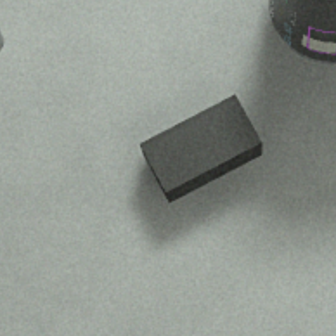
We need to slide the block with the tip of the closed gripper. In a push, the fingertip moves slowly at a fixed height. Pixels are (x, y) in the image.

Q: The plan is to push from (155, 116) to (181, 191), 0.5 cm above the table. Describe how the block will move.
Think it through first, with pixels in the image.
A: In the image, it goes mostly down.
The center of mass is at (201, 149). Projected to the push's height, it's at (202, 153).
The push's line passes left of the center of mass.
Pushing down, left of the center of mass, turns it counterclockwise.
Answer: It slides, and turns counterclockwise by about 60° (seen from above).
